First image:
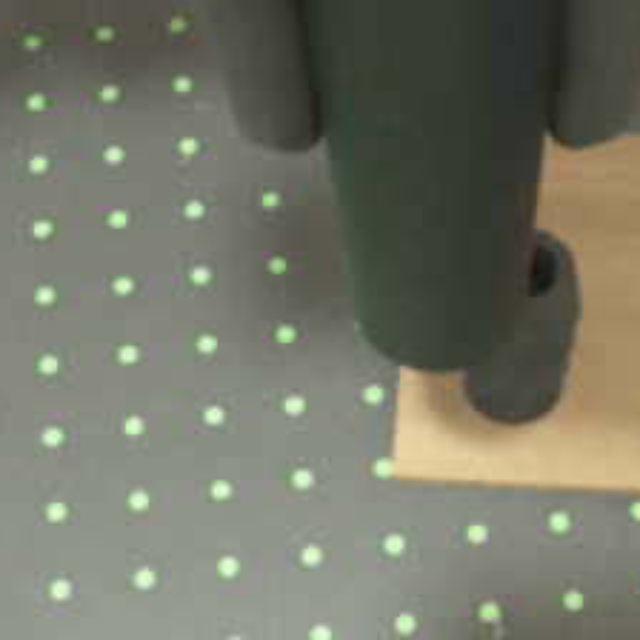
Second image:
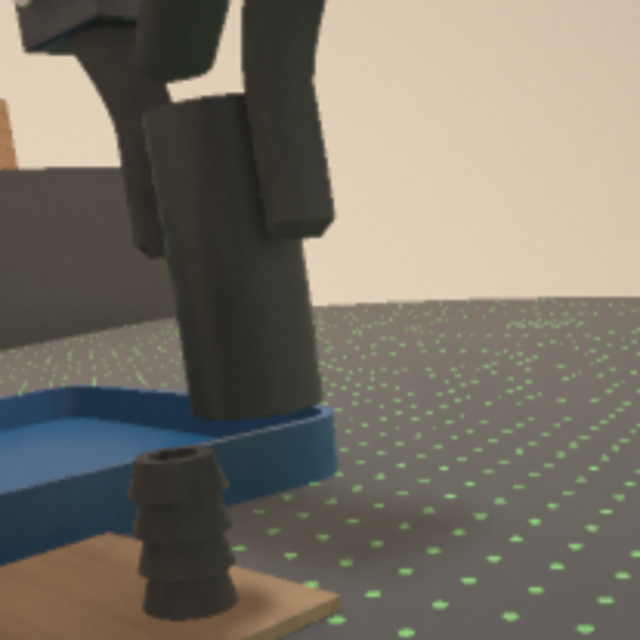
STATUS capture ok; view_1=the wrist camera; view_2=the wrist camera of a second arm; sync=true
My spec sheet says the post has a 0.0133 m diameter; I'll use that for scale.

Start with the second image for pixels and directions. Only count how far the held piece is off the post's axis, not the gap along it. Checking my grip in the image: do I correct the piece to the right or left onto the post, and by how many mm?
Left, 11 mm

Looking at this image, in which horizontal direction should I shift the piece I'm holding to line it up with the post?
To the left.

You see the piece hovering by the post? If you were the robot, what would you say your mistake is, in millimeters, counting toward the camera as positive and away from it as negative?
+2 mm

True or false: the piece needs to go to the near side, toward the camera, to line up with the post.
False
